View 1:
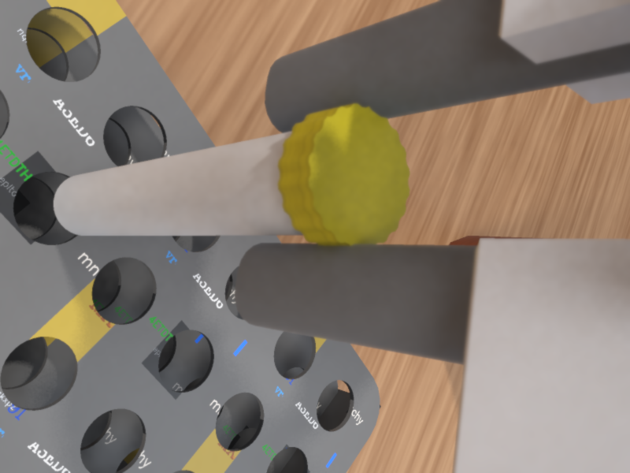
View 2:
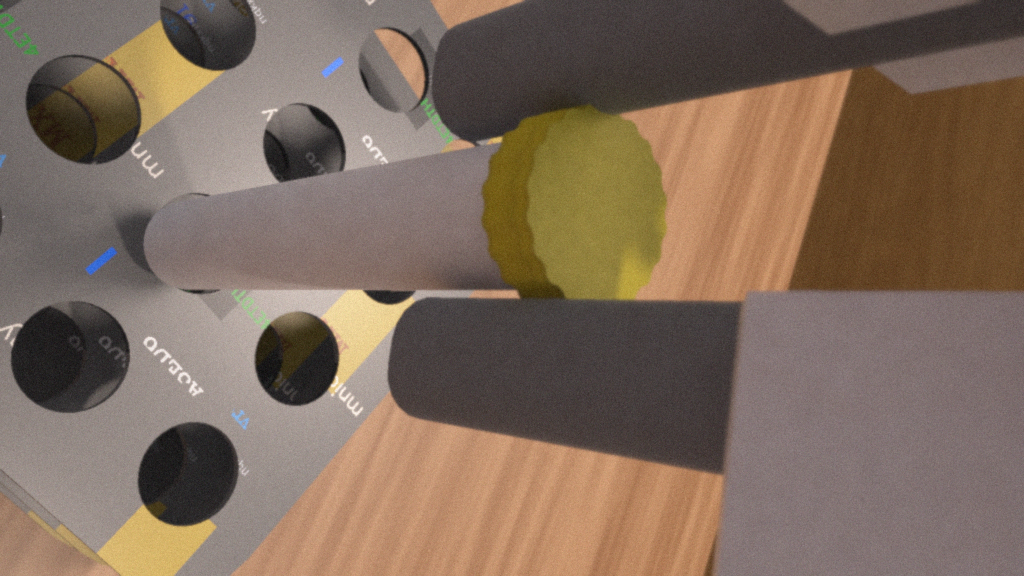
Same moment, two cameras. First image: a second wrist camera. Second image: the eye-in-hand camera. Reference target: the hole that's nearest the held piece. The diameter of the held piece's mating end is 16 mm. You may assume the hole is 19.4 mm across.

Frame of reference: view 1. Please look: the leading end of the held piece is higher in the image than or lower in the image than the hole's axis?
higher
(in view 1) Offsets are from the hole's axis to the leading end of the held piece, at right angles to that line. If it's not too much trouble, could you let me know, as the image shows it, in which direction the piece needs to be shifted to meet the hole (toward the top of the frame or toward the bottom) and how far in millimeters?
Toward the bottom of the frame, 0.9 mm
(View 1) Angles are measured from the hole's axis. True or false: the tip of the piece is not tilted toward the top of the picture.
True
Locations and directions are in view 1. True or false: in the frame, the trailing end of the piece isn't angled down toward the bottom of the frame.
True
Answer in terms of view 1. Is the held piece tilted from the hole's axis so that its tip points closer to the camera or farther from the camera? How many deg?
0 degrees
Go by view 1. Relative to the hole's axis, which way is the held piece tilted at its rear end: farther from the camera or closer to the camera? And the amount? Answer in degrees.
0 degrees
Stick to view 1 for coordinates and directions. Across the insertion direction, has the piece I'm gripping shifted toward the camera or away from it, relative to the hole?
It has shifted away from the camera.
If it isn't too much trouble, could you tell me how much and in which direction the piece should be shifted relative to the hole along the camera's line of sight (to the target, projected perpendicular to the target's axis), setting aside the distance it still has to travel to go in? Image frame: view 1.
5.6 mm toward the camera
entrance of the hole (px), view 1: (52, 208)
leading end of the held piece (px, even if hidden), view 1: (83, 205)
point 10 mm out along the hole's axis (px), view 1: (65, 208)
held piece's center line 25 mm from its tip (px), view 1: (124, 201)
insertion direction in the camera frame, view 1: [-0.66, -0.04, 0.75]
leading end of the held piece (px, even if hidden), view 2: (186, 245)
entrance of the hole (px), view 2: (200, 243)
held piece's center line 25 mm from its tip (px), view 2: (247, 240)
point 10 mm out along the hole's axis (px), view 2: (222, 239)
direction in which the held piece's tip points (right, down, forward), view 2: [-0.66, 0.00, 0.75]
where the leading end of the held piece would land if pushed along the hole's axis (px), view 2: (171, 248)
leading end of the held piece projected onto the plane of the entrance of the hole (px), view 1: (74, 205)
